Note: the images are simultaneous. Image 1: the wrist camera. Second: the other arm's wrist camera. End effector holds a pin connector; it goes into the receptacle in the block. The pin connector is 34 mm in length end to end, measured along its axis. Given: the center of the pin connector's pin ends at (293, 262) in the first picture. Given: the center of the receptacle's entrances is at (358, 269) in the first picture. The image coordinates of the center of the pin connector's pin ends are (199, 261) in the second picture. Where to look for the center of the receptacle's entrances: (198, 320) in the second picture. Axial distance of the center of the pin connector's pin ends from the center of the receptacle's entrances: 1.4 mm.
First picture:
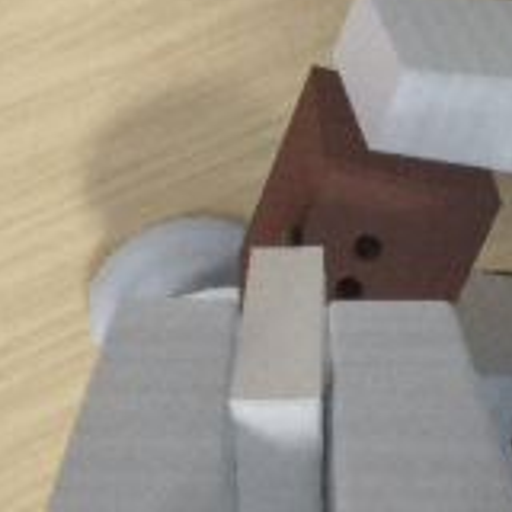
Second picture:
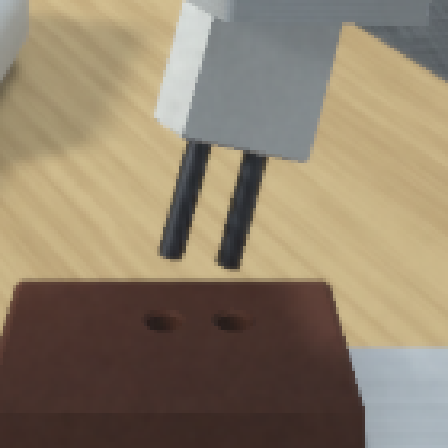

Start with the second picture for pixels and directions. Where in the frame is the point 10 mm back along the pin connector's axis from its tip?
(231, 135)
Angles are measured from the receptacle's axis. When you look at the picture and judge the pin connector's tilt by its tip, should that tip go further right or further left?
The tip should go further right.
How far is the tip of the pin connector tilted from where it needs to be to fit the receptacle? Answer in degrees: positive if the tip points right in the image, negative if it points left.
-15°
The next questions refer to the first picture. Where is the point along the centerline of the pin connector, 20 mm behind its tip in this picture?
(286, 375)
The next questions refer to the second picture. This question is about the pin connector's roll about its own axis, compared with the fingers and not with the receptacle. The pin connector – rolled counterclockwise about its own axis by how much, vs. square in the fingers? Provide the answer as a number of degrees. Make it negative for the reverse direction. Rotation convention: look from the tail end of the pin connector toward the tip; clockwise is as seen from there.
3
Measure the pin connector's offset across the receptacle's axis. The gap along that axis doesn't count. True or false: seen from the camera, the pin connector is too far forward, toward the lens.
False
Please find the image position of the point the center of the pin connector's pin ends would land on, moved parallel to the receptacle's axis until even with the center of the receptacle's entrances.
(198, 279)
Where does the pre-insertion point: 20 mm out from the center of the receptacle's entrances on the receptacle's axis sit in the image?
(199, 52)
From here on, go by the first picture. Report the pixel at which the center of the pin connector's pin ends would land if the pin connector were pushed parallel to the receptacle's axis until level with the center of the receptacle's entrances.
(292, 251)
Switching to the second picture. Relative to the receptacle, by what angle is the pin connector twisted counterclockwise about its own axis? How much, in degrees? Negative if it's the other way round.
21
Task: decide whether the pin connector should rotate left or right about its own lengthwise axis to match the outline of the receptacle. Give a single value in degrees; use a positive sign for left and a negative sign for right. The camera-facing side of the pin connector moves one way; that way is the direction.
21
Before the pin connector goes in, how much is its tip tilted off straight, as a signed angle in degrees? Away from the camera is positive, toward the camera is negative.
-10°
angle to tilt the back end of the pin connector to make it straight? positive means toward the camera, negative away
+10°
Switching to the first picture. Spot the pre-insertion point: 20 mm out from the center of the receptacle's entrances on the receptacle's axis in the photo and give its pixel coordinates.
(382, 448)
